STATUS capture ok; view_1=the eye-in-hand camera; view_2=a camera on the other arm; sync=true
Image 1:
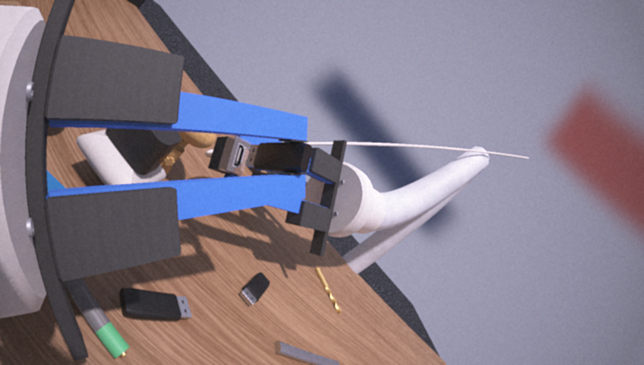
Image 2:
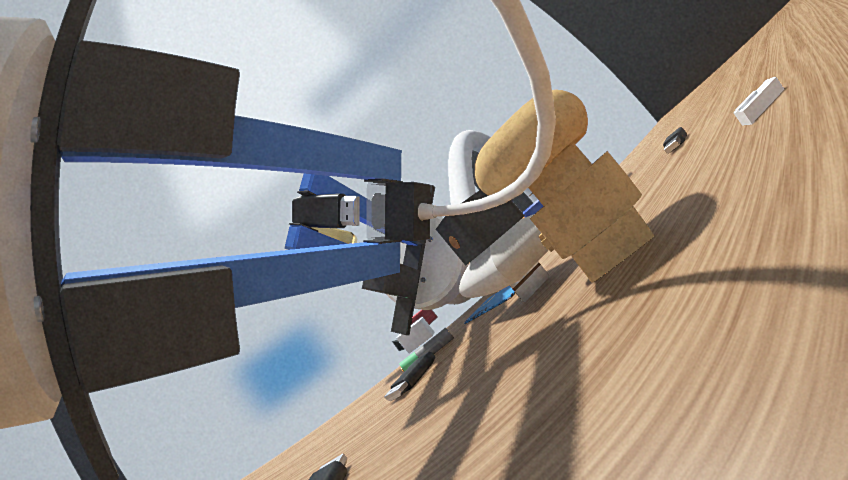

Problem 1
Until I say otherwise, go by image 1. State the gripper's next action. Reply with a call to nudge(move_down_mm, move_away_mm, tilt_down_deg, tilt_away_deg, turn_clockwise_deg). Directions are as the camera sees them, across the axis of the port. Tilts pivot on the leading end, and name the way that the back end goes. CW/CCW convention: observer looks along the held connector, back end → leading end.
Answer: nudge(-0.1, 0.0, 0, 0, 0)
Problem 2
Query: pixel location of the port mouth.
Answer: [239, 155]
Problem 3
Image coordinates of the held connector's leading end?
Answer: [250, 156]
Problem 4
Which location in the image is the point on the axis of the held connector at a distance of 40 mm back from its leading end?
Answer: [298, 157]
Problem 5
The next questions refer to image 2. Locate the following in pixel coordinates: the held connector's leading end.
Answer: [356, 211]
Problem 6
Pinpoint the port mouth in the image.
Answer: [376, 211]
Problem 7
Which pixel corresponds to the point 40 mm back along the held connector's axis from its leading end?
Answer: [302, 211]
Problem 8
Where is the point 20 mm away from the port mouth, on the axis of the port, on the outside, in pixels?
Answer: [344, 210]
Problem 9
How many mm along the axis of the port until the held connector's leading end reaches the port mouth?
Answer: 11.7 mm
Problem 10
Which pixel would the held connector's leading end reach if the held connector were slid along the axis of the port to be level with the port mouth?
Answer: [376, 211]
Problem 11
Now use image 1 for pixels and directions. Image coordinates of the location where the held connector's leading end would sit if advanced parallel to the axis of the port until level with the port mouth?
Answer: [239, 155]
